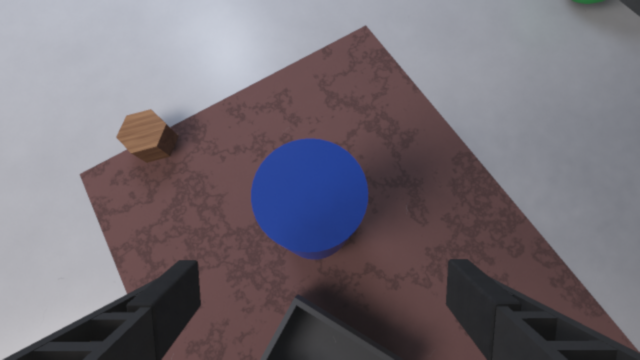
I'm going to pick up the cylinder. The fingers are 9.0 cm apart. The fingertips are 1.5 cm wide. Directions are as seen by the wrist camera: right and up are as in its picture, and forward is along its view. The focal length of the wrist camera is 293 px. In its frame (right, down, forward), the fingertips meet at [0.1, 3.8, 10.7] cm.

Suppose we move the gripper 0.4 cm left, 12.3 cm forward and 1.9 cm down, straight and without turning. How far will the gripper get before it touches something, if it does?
All the way

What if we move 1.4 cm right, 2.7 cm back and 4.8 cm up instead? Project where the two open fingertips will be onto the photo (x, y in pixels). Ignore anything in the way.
[210, 141] and [540, 139]

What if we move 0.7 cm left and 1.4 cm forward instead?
[196, 271] and [414, 270]
